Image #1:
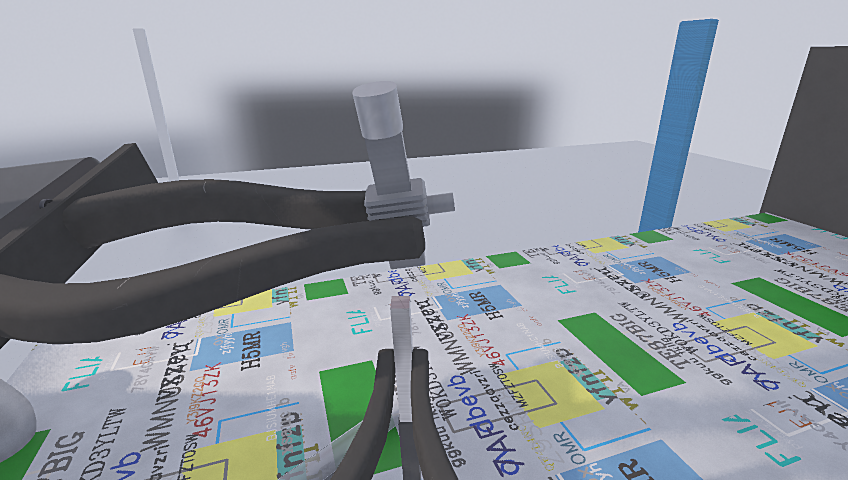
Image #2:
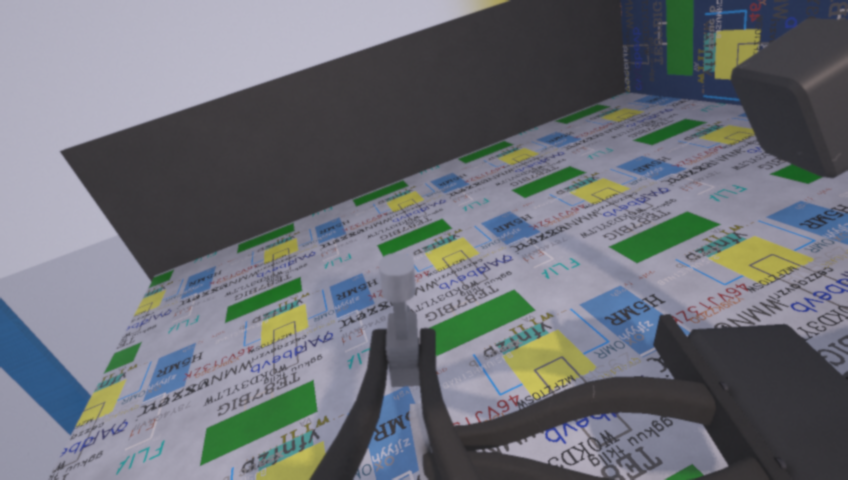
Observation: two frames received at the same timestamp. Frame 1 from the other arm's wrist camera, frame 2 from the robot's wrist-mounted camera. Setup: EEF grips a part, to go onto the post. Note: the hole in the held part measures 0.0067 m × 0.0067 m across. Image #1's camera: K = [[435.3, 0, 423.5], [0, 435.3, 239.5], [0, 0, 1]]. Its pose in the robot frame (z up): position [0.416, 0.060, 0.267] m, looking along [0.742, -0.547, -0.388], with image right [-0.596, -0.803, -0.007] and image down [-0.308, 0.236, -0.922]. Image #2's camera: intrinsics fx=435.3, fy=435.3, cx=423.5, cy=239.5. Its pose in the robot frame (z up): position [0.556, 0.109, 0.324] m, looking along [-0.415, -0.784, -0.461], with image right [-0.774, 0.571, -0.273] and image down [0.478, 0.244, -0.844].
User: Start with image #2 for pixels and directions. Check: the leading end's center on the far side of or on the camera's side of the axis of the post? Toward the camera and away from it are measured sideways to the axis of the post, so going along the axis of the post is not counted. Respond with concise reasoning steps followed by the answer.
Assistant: Image #2: leading end at (405, 374), post at (417, 410)
Image #1: leading end at (407, 256), post at (400, 301)
Let g be the gap along the axis, d the offset away from image #2's camera, and s the offset to the right in image #2
s ≈ -2.1 mm
In image #2 it looks 12.9 mm out along the axis: 0.64 g + 0.77 d + 0.01 s = 12.9
In image #1 it looks 3.4 mm across the axis (right is positive): 1.0 d + 0.07 s = 3.4
Solving: g = 15.9 mm, d = 3.5 mm
=> Far side
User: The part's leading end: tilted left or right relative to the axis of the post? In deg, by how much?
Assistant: Left, 3°
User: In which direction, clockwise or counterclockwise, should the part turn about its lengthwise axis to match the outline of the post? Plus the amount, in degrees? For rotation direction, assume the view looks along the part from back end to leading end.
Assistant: Clockwise, 3°
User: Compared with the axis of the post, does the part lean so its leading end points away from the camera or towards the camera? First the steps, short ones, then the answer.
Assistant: If it were straight, the part would be seen about 44° from end-on
It's seen about 37° from end-on
Its back end leans 44 - 37 = 7° towards the camera, so its leading end points away from the camera
=> Away
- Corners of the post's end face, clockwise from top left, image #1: (391, 295), (410, 295), (409, 308), (390, 308)
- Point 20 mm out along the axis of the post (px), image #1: (396, 251)
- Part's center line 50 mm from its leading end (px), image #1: (376, 99)
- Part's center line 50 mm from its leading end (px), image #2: (397, 270)
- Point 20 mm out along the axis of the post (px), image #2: (411, 372)
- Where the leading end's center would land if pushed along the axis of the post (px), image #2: (411, 404)
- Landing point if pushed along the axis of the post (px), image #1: (410, 296)
